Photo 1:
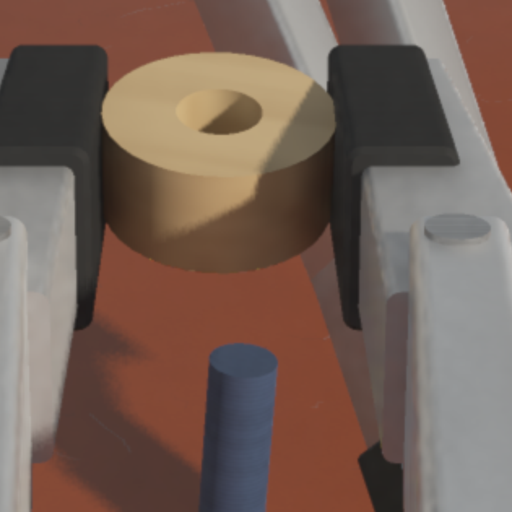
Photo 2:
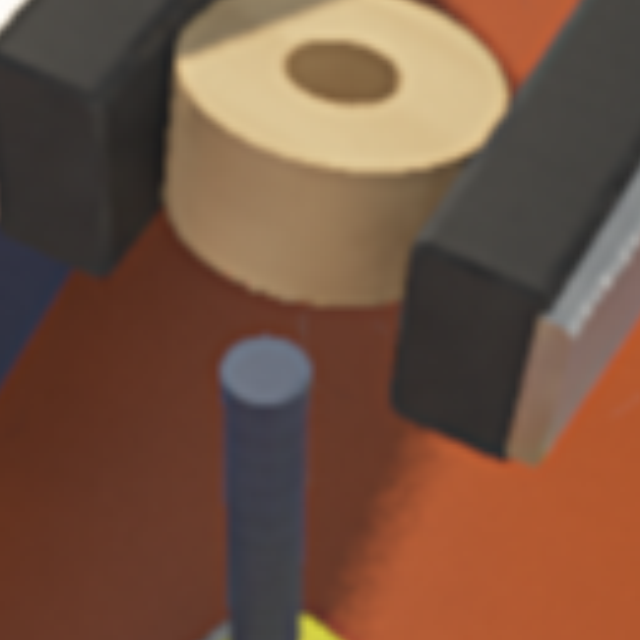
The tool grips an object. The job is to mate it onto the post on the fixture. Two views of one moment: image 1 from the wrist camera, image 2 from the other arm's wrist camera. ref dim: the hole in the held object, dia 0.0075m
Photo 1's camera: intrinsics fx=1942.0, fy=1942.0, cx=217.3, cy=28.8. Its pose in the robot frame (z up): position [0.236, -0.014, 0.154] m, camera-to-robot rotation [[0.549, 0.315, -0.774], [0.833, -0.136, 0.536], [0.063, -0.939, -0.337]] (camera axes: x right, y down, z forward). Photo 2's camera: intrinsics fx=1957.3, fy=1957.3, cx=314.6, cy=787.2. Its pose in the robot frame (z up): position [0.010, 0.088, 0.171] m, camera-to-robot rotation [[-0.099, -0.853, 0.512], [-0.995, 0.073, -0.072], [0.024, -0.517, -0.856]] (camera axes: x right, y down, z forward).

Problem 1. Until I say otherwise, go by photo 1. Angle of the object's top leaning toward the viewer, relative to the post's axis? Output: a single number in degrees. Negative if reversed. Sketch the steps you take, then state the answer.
Leading end at (216, 207)
10 mm back along its center line: (219, 111)
If it were straight, that would be at (223, 102)
The difference has a component of 7.3 px toward the viewer
At about 4.34 px/mm, that's 7.3 / 4.34 = 1.7 mm
Its top leans asin(1.7 / 10) = 10° that way, so its leading end points away from the viewer
=> 10
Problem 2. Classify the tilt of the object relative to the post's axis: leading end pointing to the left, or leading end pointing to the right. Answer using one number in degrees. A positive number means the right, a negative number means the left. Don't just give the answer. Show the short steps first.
Leading end at (216, 207)
10 mm back along its center line: (219, 111)
If it were straight, that would be at (223, 102)
The difference has a component of 3.4 px to the left
At about 11.57 px/mm, that's 3.4 / 11.57 = 0.3 mm
Its top leans asin(0.3 / 10) = 2° that way, so its leading end points to the right
=> 2
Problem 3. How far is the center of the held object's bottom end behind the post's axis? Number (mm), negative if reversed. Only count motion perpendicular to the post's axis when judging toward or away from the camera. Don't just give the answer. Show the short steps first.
Photo 1: leading end at (216, 207), post at (243, 360)
Photo 2: leading end at (320, 210), post at (265, 370)
Let g be the gap along the axis, d the offset away from photo 1's camera, and s the offset to the right in photo 1
s ≈ -3.4 mm
In photo 1 it looks 13.1 mm out along the axis: 0.87 g + 0.49 d + 0.01 s = 13.1
In photo 2 it looks 10.2 mm out along the axis: 0.68 g - 0.63 d + 0.37 s = 10.2
Solving: g = 15.8 mm, d = -1.2 mm
=> -1.2
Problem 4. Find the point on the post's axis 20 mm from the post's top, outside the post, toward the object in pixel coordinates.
(258, 160)
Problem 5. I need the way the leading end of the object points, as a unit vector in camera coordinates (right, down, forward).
[-0.03, 0.87, 0.49]
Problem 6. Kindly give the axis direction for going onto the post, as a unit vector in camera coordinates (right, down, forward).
[-0.06, 0.94, 0.34]
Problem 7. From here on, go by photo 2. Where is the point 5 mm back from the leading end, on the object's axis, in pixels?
(331, 143)
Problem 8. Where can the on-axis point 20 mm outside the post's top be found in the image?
(266, 149)
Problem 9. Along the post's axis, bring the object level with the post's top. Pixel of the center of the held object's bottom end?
(315, 378)
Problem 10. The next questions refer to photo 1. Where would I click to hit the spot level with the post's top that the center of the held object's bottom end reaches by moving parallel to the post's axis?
(205, 363)
